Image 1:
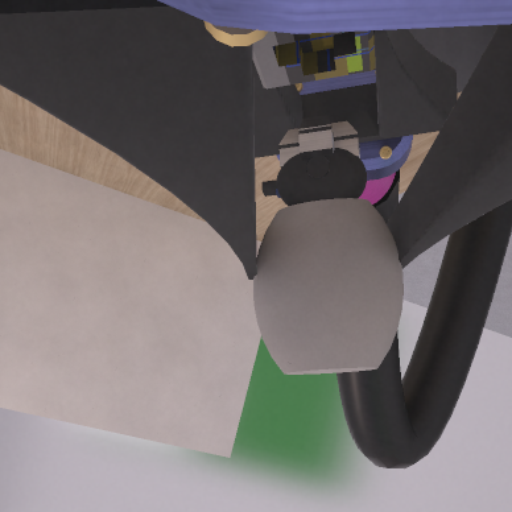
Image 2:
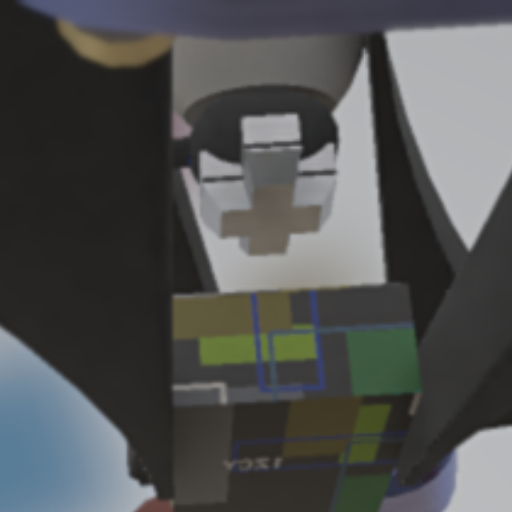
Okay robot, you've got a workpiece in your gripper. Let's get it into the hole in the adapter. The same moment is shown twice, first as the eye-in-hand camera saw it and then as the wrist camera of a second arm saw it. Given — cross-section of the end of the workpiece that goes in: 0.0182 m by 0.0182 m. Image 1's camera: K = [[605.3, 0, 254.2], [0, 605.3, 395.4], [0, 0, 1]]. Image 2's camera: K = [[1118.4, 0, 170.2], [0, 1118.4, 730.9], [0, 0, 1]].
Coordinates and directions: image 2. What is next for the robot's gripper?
It's lined up and straight, so guide it straight in.
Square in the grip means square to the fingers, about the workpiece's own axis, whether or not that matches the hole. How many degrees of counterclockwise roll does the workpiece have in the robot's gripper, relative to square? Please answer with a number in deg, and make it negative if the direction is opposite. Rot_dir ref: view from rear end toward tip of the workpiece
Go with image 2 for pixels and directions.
12
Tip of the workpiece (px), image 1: (319, 131)
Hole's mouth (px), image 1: (315, 49)
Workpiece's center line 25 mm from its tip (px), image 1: (323, 234)
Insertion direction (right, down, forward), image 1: [-0.04, -1.00, 0.07]
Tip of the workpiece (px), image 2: (270, 221)
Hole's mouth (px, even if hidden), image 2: (282, 350)
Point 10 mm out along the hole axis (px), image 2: (276, 285)
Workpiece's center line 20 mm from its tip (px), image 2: (258, 103)
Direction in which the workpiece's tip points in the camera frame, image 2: [0.06, 0.96, -0.26]
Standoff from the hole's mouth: 20 mm
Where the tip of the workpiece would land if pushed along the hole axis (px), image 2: (282, 349)
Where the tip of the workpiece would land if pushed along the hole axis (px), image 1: (315, 49)
